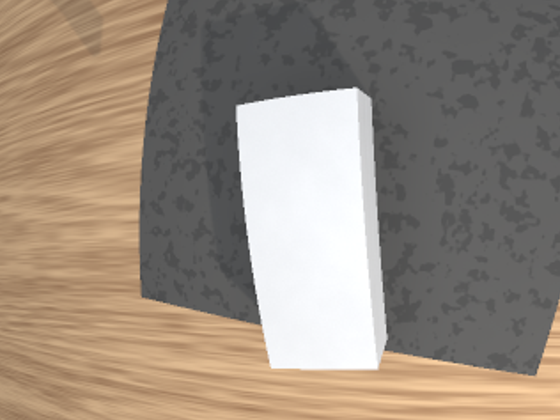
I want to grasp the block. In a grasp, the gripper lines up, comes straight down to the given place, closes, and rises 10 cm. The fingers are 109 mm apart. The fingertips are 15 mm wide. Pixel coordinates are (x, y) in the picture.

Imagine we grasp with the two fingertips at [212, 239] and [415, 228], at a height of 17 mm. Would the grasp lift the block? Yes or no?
Yes
